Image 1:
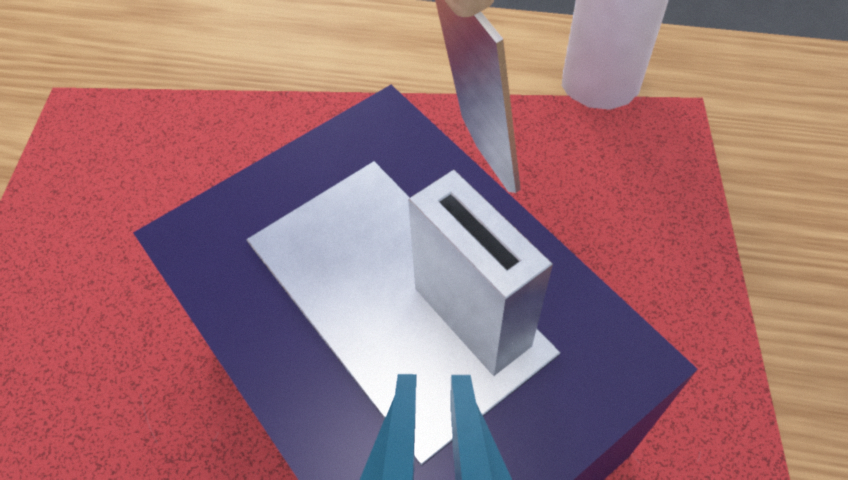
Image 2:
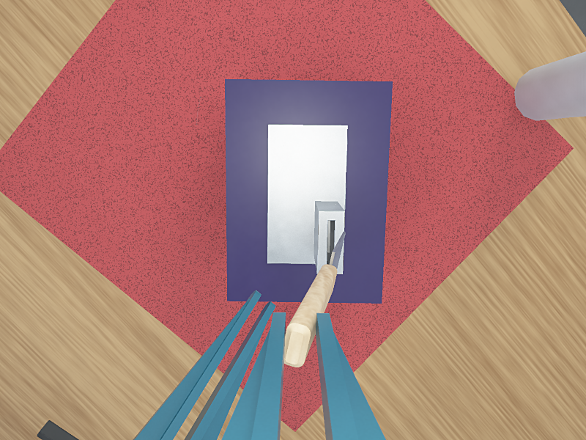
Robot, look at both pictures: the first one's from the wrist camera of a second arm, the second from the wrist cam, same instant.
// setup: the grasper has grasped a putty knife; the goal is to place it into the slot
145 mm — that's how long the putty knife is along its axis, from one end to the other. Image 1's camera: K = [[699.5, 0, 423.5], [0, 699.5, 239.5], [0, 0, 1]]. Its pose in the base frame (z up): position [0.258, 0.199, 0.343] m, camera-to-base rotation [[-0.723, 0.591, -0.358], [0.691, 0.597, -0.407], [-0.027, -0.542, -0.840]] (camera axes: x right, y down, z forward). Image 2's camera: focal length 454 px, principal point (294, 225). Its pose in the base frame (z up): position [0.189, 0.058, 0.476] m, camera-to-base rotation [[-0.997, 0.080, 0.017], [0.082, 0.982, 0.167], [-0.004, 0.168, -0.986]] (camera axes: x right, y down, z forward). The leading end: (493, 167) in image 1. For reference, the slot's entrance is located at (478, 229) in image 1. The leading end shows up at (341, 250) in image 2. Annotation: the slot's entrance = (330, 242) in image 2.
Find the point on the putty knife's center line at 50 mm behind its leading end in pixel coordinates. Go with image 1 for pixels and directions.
(470, 43)
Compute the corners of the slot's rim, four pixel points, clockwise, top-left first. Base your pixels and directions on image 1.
(438, 200), (450, 192), (519, 260), (507, 269)
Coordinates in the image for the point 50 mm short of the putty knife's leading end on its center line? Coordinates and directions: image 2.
(331, 271)
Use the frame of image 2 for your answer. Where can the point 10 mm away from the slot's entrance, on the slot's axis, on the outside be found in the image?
(331, 246)
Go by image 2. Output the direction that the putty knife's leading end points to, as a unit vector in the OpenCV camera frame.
[0.20, -0.17, 0.96]
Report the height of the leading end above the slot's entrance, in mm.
24.8 mm
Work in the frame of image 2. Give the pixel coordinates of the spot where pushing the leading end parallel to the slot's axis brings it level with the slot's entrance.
(337, 242)
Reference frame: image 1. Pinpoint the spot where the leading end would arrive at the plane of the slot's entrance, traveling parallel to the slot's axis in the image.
(488, 220)
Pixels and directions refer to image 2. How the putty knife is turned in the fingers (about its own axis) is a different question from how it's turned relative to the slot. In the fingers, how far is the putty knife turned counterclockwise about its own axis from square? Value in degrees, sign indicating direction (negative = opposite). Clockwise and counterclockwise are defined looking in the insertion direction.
-11
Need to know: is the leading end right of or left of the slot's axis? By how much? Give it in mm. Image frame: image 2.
Right, 4.6 mm
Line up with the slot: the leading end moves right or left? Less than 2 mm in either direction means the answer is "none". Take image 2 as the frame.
Left
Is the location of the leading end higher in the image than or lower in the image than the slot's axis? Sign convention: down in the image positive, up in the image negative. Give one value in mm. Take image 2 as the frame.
-0.6
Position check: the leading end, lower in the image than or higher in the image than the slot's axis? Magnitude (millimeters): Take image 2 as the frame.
Higher, 0.6 mm
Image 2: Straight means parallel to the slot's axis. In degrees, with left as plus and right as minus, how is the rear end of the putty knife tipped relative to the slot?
+12°
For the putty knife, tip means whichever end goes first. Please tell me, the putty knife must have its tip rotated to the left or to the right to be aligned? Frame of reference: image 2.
To the left.
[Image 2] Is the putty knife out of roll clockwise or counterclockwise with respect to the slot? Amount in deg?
Clockwise, 11°
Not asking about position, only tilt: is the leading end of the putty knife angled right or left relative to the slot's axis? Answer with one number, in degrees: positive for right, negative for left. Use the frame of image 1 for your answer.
8
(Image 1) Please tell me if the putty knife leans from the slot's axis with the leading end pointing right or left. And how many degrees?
Right, 8°
